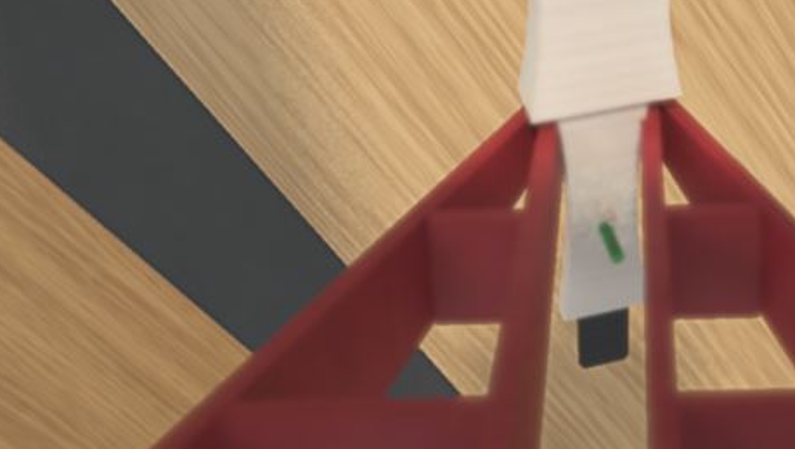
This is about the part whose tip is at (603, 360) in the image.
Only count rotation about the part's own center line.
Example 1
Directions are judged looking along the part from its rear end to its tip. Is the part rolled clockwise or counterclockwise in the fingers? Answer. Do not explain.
Counterclockwise
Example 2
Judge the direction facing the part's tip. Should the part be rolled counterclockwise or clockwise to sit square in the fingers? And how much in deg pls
17° counterclockwise
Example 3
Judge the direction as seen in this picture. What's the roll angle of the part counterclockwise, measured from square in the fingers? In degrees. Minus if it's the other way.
17
